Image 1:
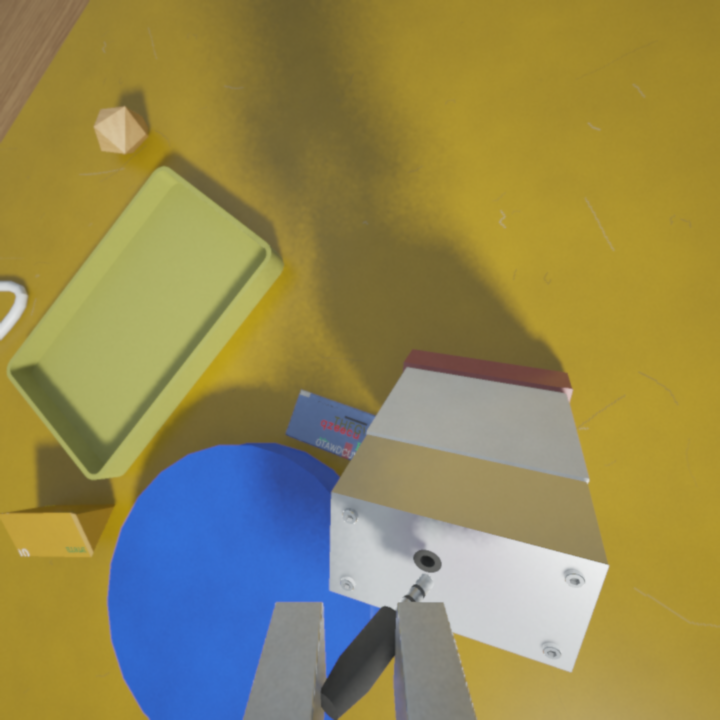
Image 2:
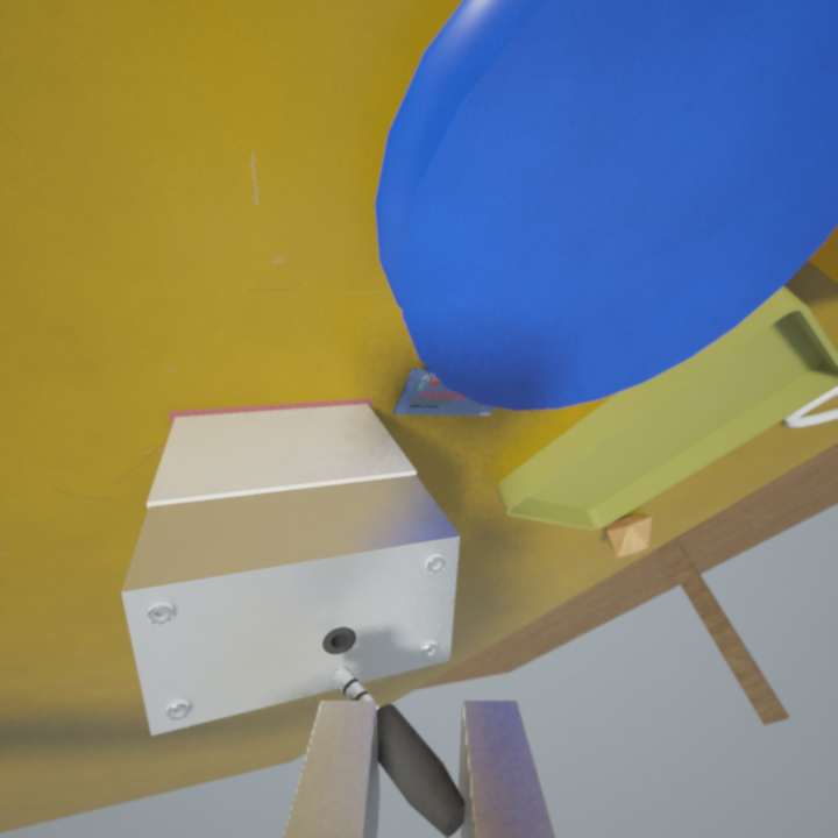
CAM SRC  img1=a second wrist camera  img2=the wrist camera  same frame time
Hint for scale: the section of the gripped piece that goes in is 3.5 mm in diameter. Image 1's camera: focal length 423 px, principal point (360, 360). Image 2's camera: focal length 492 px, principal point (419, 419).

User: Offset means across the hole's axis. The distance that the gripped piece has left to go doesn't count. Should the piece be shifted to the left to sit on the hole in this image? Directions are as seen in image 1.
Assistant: Yes

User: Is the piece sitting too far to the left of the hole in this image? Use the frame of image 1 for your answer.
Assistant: No
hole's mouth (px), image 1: (427, 561)
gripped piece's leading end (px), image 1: (428, 578)
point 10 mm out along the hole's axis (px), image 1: (419, 594)
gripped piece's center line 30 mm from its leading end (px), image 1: (343, 686)
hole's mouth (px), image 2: (339, 640)
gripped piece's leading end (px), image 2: (339, 672)
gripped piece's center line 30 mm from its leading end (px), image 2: (438, 798)
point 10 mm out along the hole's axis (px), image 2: (348, 679)
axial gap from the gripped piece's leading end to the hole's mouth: 6.5 mm
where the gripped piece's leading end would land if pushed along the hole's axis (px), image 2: (333, 648)
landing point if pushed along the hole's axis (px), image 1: (433, 557)
